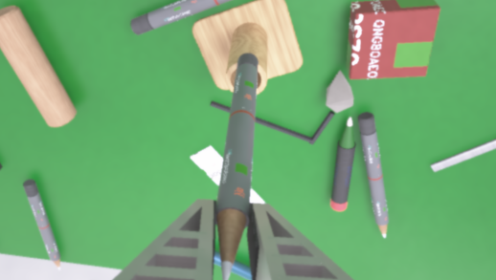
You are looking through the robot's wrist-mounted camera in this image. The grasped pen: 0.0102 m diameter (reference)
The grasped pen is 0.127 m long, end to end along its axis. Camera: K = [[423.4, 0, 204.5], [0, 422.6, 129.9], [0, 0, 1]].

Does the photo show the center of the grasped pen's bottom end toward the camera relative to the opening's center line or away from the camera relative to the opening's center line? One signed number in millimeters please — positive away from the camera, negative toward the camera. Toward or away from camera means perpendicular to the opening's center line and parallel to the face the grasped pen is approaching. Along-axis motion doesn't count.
-12.9

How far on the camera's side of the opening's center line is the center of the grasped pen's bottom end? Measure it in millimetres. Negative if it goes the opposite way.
12.9

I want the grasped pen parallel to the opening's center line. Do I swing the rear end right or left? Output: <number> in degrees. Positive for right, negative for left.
0

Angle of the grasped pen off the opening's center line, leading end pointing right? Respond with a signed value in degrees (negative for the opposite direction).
0

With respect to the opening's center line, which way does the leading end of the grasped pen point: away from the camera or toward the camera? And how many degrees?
3 deg away

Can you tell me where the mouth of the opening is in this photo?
(245, 79)

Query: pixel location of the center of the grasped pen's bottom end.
(248, 61)

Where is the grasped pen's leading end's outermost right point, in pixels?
(256, 62)

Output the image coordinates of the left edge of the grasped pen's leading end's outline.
(239, 60)

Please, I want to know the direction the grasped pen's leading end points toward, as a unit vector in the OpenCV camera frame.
[0.13, -0.57, 0.82]

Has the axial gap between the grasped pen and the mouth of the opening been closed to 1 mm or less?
No

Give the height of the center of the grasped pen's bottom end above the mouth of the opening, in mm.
3.9

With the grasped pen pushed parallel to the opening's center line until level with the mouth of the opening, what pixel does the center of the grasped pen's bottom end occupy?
(248, 57)

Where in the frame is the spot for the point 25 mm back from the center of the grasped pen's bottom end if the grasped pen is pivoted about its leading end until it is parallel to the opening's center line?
(245, 88)

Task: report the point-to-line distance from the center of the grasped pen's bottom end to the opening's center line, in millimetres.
12.9
